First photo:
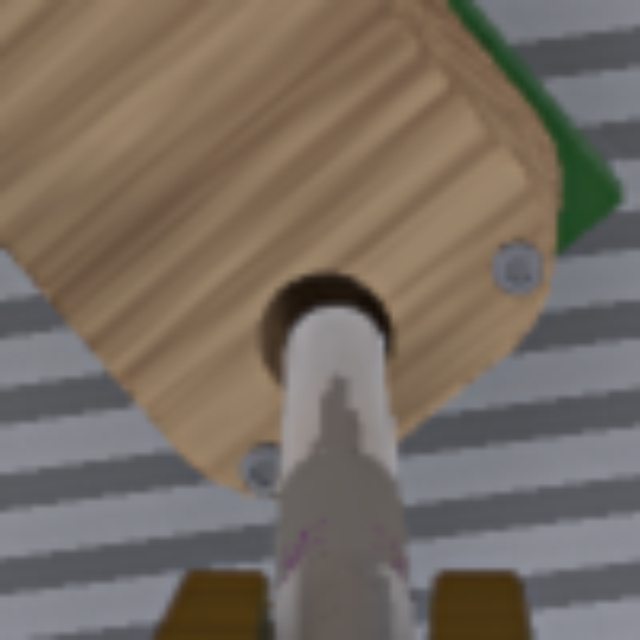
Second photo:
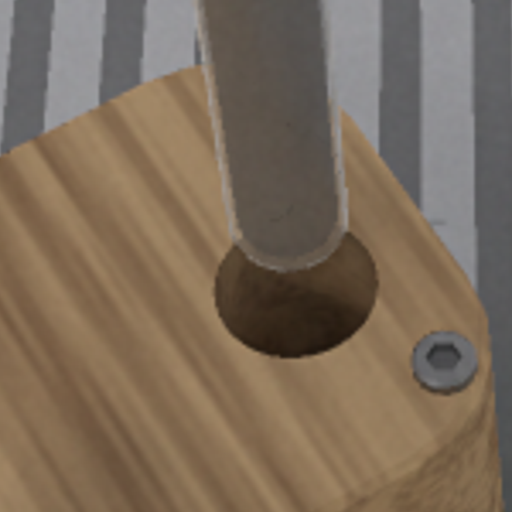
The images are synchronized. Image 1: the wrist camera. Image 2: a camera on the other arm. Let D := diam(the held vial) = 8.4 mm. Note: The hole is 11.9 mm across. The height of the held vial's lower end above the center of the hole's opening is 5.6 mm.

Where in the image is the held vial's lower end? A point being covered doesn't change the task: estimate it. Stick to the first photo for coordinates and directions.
[335, 352]

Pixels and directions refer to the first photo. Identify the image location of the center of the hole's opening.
[326, 339]

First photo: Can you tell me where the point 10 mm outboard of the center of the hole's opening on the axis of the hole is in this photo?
[313, 364]

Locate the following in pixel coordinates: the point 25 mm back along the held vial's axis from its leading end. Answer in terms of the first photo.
[337, 433]

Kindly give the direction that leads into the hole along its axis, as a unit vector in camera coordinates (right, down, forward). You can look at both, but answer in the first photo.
[0.01, -0.30, 0.96]

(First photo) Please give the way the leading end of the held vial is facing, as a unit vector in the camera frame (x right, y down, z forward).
[-0.09, -0.32, 0.94]

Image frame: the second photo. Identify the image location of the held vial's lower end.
[289, 228]

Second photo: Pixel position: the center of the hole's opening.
[296, 286]

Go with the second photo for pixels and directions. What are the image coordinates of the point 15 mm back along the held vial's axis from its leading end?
[271, 83]

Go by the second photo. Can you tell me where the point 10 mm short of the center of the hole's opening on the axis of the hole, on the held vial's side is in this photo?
[279, 210]

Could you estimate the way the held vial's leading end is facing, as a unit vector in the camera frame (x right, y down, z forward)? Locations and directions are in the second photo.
[-0.04, 0.54, 0.84]

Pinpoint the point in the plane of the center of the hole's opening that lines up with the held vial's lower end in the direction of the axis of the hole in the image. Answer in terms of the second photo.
[298, 270]

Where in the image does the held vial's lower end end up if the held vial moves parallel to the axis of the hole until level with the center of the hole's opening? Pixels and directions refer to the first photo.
[341, 338]

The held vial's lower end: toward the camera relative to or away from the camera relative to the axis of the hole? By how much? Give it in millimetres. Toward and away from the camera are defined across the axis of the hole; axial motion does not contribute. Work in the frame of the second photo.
1.3 mm away

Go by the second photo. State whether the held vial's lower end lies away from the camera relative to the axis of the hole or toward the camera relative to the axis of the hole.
Away

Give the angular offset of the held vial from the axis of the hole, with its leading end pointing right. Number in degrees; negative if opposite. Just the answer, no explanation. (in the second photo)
-3.3

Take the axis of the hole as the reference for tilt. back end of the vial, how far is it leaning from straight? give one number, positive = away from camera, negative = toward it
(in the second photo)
+5.2°

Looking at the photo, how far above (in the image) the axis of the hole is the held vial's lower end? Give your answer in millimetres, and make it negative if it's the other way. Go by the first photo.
0.1

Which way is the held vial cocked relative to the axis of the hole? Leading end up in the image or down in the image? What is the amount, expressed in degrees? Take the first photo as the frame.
1.4° up

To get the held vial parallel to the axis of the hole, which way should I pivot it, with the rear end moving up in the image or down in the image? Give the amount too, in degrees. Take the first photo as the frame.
1.4° up

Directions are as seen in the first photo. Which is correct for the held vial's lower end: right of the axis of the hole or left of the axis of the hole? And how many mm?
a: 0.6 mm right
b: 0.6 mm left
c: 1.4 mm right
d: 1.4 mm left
c
